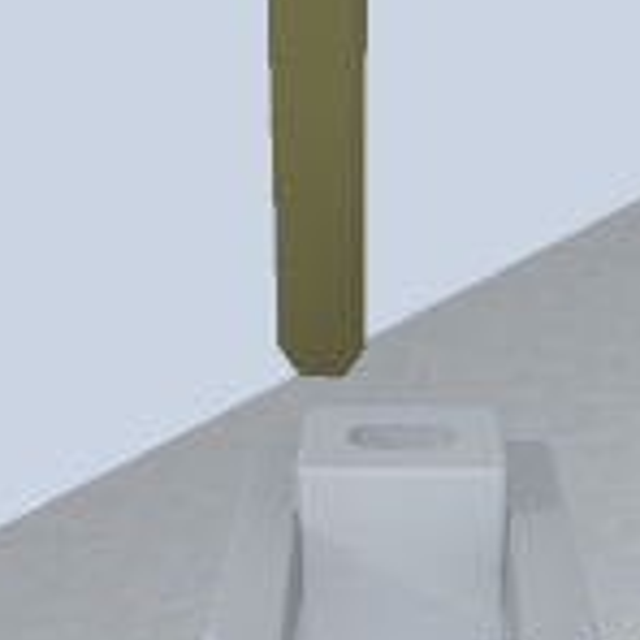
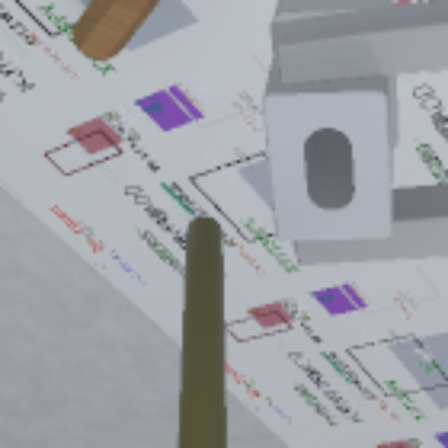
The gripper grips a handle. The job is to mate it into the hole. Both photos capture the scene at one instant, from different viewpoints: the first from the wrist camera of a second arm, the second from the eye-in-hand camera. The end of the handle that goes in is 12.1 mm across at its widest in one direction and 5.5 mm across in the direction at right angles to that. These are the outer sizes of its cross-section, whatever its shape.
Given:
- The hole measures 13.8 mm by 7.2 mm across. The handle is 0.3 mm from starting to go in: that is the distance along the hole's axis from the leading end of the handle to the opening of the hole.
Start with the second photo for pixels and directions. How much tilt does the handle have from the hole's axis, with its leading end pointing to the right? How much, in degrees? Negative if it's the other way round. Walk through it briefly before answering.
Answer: Leading end at (205, 239)
50 mm back along its center line: (203, 423)
If it were straight, that would be at (154, 431)
The difference has a component of 47.4 px to the right
At about 8.16 px/mm, that's 47.4 / 8.16 = 5.8 mm
Its tail end leans asin(5.8 / 50) = 7° that way, so its leading end points to the left
Answer: -7
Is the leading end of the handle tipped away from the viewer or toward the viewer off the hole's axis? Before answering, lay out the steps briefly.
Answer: If it were straight, the handle would be seen about 29° from end-on
It's seen about 27° from end-on
Its tail end leans 29 - 27 = 2° toward the viewer, so its leading end points away from the viewer
Answer: away
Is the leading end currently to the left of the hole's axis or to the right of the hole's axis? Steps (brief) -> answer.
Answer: Leading end at (205, 239), hole at (329, 169)
Gap along the axis ≈ 0.3 mm
Pushed straight in, it lands at (205, 238)
Its miss has a component of 109.1 px to the left
Scale that way ≈ 6.52 px/mm
Offset = 109.1 / 6.52 = 16.7 mm
Answer: left
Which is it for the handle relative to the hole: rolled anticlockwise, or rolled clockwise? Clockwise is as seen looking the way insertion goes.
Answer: clockwise
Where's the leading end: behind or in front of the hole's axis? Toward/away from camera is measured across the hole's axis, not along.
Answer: behind
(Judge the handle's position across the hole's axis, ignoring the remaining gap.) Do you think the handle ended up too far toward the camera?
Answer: No
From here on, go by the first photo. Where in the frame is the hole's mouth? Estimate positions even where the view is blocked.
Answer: (402, 435)
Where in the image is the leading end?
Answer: (322, 371)
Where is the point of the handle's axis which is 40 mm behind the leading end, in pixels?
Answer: (318, 91)
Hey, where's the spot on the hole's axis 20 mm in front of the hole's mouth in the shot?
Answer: (402, 282)
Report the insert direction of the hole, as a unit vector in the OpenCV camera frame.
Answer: [0.00, 0.95, 0.31]
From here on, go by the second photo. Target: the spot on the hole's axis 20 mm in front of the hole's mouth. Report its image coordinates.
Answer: (324, 230)
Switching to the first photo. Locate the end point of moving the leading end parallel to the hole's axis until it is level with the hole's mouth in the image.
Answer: (322, 373)
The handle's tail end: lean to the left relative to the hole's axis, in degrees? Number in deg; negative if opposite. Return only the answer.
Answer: -1
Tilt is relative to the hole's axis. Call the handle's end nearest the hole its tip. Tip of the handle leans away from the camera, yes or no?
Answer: Yes
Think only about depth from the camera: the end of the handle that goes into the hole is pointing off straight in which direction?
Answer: Away from the camera
